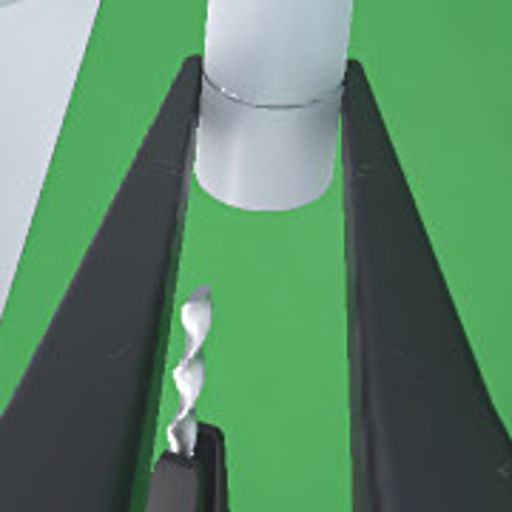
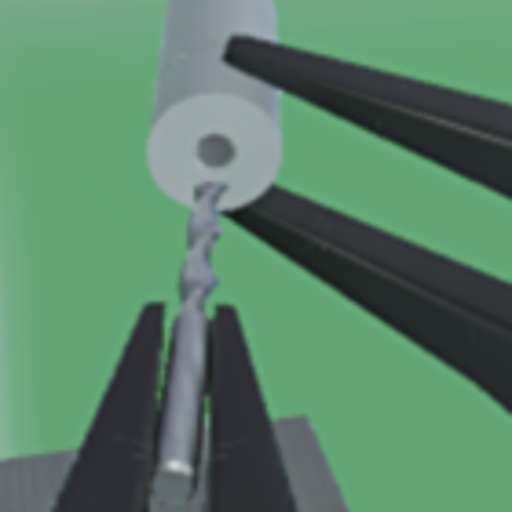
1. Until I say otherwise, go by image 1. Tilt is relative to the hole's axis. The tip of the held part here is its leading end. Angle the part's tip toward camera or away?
away
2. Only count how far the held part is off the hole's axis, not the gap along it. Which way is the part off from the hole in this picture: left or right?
left
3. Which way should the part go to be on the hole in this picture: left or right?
right
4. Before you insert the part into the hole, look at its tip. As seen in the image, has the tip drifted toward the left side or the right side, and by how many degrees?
The right side, 2 degrees
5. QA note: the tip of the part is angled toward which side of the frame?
Right
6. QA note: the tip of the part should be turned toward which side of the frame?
Left
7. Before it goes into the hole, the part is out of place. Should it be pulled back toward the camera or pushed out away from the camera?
Pulled back
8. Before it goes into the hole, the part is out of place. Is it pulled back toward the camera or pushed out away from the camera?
Pushed out
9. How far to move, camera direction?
3.1 mm toward the camera.
